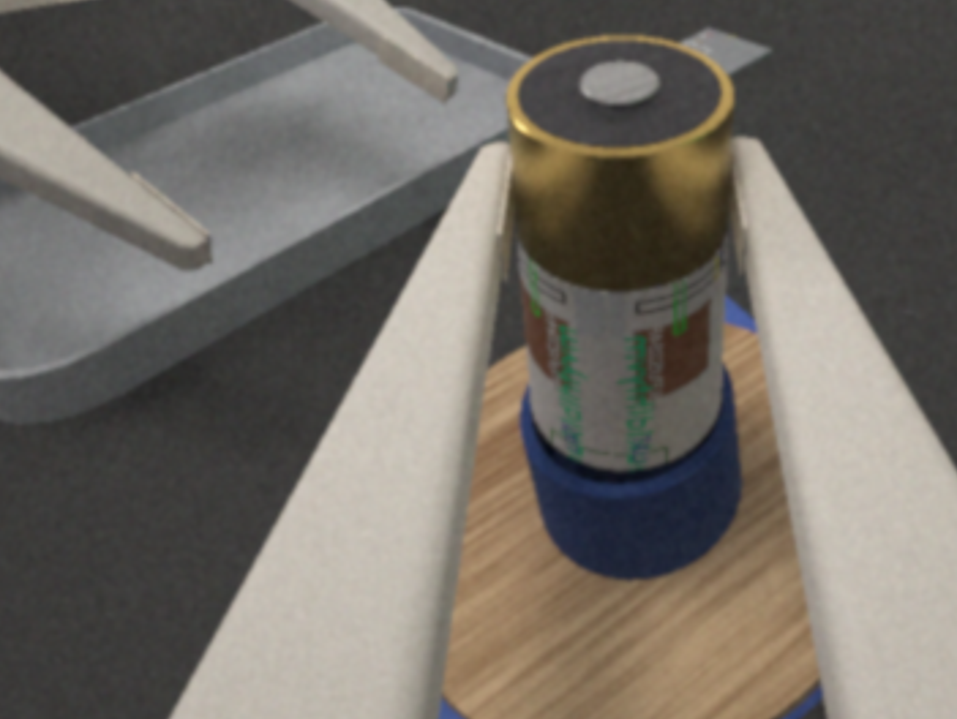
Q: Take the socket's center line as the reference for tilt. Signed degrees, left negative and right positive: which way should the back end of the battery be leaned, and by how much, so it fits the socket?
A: -6°
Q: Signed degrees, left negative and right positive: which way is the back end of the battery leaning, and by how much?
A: +6°
